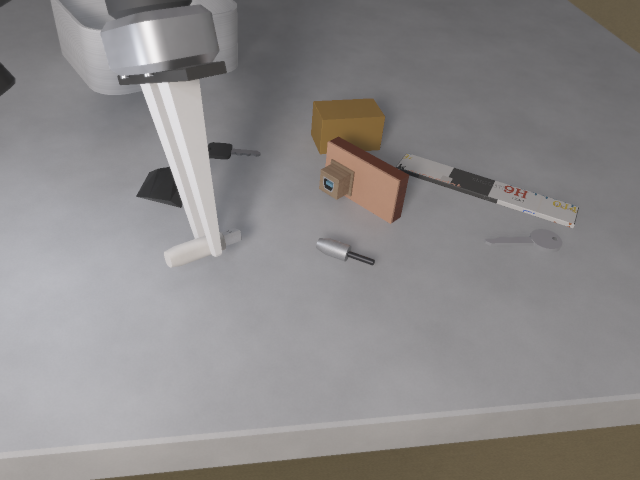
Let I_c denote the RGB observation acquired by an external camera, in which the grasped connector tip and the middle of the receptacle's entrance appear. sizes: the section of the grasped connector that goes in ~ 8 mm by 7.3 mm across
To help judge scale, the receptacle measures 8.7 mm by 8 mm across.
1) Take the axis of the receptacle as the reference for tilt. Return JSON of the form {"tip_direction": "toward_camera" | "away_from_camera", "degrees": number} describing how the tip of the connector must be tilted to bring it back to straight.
{"tip_direction": "away_from_camera", "degrees": 3.0}
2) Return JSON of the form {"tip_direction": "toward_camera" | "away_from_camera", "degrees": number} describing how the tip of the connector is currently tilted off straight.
{"tip_direction": "toward_camera", "degrees": 3.0}
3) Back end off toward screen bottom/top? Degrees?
Toward screen top, 8.0°
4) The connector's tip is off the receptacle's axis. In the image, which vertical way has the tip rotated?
Down
